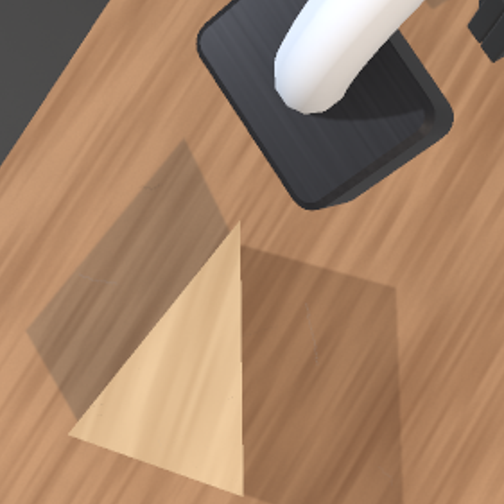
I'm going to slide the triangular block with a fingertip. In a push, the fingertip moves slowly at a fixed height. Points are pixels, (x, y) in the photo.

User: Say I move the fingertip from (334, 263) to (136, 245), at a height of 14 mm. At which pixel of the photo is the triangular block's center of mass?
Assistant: (185, 384)

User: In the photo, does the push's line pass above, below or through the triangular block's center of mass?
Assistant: Above it

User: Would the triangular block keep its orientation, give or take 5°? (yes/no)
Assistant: no
